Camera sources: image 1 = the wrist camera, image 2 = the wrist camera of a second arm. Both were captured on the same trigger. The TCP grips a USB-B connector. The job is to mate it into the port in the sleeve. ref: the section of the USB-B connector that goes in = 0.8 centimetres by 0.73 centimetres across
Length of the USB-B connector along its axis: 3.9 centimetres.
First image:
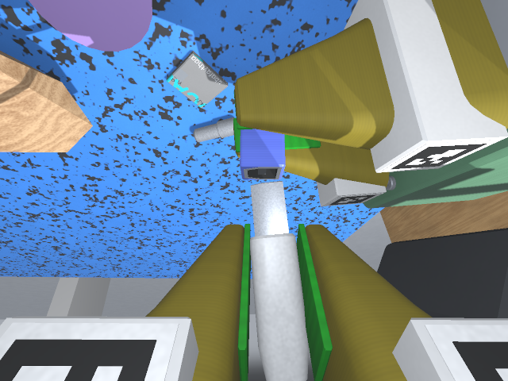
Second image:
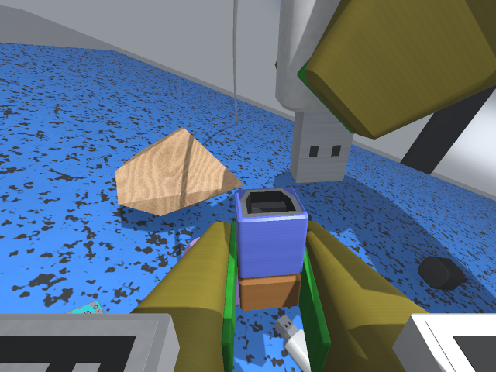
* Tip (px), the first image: (265, 186)
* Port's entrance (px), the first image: (262, 173)
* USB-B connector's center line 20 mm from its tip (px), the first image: (274, 274)
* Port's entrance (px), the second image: (268, 201)
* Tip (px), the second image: (312, 172)
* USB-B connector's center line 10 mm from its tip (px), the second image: (321, 116)
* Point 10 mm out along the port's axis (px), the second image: (270, 150)
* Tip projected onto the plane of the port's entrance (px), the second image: (309, 200)
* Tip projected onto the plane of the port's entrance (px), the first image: (265, 163)
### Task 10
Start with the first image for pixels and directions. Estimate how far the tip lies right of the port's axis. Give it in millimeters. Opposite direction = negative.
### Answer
0.9
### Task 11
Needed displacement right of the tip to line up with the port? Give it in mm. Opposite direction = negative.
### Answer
-0.9
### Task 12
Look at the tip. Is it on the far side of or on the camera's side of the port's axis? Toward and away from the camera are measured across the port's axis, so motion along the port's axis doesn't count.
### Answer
Camera's side
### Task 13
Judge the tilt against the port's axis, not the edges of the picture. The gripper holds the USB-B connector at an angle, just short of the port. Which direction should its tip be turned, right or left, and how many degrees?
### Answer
Right, 5 degrees
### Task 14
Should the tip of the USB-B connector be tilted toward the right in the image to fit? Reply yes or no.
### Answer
yes
